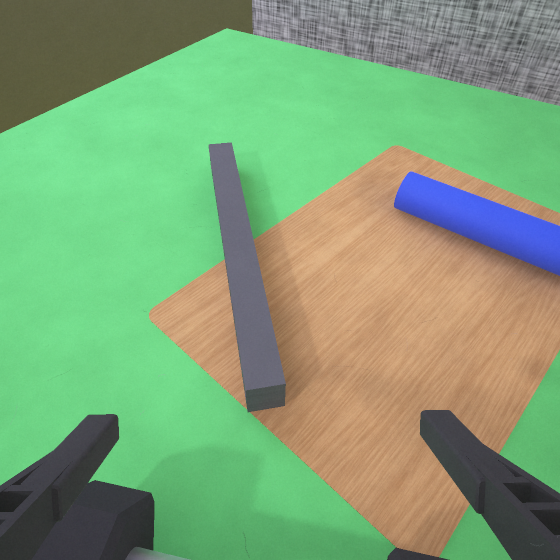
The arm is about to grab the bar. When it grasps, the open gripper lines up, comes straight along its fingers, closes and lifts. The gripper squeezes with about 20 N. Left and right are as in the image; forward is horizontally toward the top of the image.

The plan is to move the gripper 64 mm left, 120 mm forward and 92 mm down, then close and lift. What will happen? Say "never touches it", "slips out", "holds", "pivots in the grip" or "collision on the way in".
collision on the way in

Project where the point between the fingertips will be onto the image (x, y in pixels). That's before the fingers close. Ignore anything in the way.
[177, 311]
